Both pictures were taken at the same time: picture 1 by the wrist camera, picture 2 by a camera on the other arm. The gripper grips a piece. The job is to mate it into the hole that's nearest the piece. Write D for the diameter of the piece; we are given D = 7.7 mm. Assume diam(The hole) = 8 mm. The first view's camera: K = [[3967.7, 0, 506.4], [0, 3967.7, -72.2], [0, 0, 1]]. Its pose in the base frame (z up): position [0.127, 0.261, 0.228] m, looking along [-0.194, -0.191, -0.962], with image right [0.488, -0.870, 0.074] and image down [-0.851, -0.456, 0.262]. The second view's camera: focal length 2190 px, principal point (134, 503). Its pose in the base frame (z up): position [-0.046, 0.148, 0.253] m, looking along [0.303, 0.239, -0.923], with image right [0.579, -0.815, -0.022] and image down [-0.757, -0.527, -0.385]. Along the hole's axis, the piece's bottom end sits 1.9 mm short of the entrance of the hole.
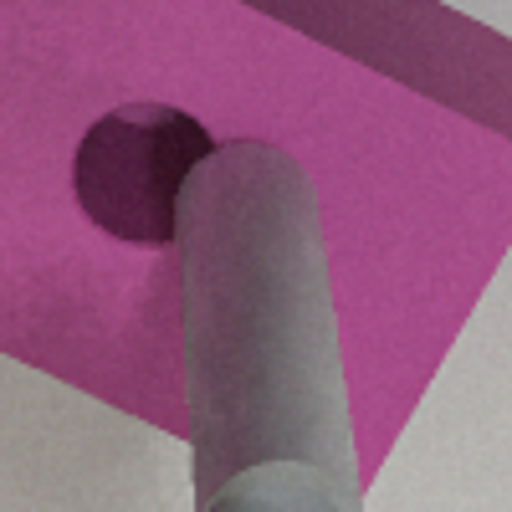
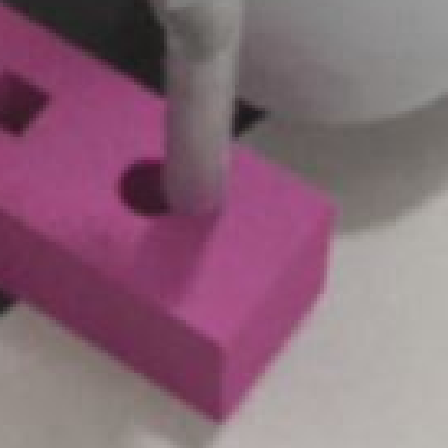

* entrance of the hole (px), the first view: (147, 175)
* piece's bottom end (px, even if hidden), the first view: (246, 203)
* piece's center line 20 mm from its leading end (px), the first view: (263, 368)
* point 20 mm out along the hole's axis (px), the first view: (141, 306)
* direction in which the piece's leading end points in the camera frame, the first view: [-0.10, -0.34, 0.93]
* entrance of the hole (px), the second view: (150, 186)
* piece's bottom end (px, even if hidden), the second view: (194, 189)
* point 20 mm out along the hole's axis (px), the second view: (148, 94)
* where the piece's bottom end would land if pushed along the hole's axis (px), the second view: (194, 197)
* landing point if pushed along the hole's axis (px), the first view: (246, 191)

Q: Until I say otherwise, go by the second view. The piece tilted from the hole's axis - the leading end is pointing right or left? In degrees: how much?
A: 1° left

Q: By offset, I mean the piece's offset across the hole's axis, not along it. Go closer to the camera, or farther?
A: Farther.

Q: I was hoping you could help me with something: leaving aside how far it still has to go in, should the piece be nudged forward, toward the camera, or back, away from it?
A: back

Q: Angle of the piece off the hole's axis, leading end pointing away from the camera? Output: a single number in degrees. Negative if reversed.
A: 5

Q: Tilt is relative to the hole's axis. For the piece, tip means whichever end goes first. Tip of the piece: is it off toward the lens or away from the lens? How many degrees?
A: Away from the lens, 5°
